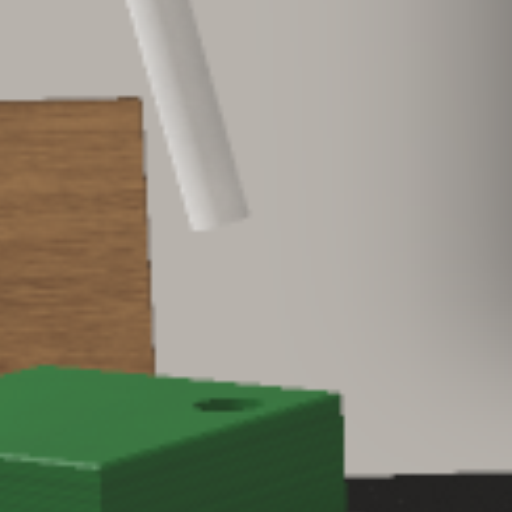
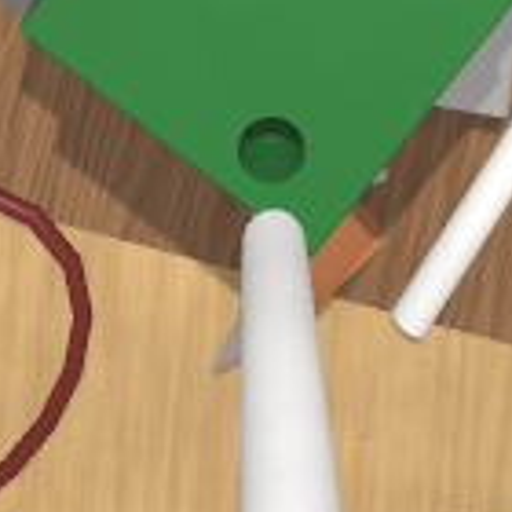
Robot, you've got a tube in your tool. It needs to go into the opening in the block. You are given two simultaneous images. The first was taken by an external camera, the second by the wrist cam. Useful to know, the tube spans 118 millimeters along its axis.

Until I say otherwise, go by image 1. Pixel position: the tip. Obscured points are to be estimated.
[221, 223]

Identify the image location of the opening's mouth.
[228, 404]

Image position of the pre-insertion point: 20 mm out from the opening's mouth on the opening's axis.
[223, 290]

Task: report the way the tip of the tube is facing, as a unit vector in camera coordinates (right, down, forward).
[0.26, 0.94, 0.23]

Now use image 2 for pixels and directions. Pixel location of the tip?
[273, 244]

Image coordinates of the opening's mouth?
[271, 150]

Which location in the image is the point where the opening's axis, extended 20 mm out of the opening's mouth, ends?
[269, 206]

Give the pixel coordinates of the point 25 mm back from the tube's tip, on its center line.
[277, 295]

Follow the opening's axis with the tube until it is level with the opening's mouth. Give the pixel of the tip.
[276, 150]

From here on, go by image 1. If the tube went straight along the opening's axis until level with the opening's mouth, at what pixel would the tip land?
[228, 403]

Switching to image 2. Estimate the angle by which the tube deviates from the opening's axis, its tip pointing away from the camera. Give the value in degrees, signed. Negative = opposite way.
13.5

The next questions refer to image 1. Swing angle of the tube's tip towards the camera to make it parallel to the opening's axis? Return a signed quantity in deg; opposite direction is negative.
-1.6
